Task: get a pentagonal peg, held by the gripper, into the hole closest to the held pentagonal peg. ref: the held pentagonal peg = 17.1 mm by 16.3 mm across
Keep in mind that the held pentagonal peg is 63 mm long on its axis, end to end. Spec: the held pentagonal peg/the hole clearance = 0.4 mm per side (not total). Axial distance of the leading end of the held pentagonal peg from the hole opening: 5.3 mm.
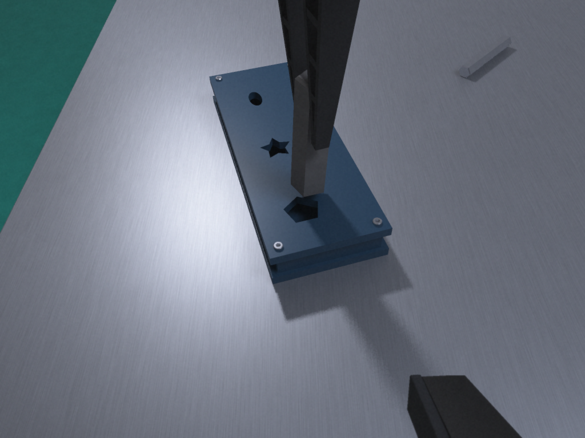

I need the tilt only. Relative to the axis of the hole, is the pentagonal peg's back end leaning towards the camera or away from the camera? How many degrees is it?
towards, 1°
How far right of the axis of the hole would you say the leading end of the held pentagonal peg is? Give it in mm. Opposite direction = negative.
3
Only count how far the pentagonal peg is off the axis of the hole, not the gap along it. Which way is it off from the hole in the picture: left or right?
Right
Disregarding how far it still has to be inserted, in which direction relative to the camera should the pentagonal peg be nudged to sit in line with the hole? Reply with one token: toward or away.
toward
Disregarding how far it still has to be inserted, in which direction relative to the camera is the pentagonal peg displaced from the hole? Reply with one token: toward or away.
away
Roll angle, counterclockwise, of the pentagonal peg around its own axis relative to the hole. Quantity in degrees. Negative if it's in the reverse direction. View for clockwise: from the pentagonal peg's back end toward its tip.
2
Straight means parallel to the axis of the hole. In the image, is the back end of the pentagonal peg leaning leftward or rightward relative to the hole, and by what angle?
Rightward, 4°
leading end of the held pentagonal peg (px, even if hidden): (308,186)
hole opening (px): (302,209)
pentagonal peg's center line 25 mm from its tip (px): (311,148)
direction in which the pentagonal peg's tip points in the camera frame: [-0.03, 0.66, 0.75]
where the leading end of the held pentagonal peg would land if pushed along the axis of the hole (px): (308,193)
